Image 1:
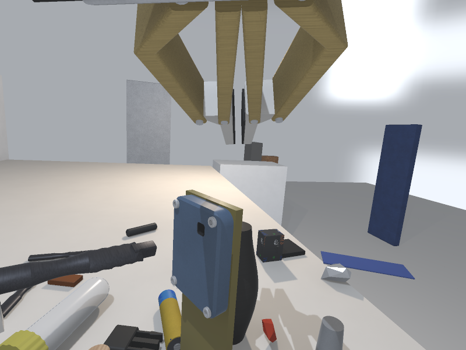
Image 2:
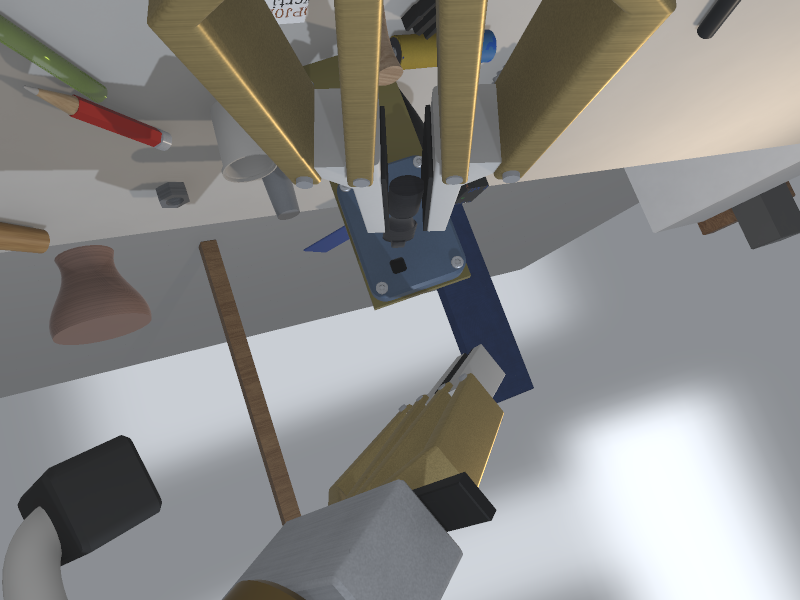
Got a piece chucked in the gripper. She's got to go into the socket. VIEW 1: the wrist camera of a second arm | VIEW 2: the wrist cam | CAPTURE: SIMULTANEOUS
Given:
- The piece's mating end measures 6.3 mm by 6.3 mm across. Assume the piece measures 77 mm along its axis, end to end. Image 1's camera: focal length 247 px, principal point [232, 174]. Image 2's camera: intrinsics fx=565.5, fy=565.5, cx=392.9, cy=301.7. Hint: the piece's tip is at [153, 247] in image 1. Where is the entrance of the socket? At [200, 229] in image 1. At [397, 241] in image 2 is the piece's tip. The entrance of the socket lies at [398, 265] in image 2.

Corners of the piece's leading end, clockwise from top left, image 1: [152, 239], [157, 246], [155, 256], [150, 248]
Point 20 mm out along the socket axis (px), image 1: [170, 237]
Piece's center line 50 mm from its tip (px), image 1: [32, 273]
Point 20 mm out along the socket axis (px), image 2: [398, 255]
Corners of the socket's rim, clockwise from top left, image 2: [389, 261], [402, 256], [407, 269], [393, 274]
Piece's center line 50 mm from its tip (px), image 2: [403, 209]
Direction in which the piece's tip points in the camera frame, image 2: [-0.03, 0.12, 0.99]
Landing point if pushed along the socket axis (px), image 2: [396, 257]
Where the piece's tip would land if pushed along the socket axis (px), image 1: [199, 235]
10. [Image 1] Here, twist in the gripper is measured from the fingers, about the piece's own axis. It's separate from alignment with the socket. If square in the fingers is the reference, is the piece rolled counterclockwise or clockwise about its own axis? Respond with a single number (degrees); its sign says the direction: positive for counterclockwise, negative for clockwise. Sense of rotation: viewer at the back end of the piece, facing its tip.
+2
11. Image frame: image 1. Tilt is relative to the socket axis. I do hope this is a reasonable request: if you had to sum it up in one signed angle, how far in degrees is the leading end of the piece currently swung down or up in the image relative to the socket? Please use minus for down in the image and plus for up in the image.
-3°
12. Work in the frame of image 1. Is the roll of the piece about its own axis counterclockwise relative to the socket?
No
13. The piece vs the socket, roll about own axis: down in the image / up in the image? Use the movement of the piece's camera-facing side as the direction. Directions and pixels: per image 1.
Down
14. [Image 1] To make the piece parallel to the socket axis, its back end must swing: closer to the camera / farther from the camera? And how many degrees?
Farther, 1°
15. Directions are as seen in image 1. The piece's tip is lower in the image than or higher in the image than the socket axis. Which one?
Lower
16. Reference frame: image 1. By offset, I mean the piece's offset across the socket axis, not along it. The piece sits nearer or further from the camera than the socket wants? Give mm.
Further, 2.4 mm.
